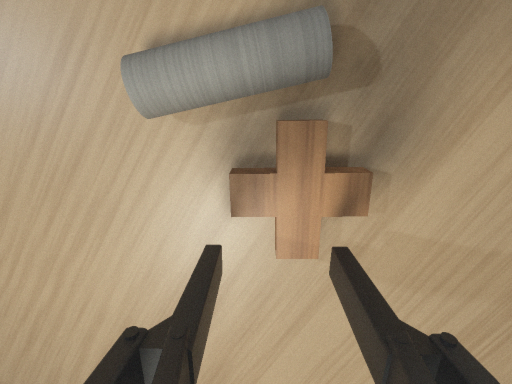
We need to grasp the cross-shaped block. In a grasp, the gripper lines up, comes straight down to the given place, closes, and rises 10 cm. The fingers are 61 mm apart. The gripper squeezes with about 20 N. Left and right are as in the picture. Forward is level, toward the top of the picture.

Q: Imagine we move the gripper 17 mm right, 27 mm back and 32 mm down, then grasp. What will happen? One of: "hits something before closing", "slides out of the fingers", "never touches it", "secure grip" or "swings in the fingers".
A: never touches it

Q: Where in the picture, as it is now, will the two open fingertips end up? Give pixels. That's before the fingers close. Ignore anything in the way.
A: (253, 267) and (338, 269)

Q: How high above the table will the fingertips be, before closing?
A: 11 mm

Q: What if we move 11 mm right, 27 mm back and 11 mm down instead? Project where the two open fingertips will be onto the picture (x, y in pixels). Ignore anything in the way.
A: (243, 286) and (339, 288)

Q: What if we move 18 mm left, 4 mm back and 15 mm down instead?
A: (197, 250) and (294, 252)

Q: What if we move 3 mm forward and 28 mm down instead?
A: (227, 231) and (319, 233)

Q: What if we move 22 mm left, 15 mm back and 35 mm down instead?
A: (199, 249) and (285, 251)
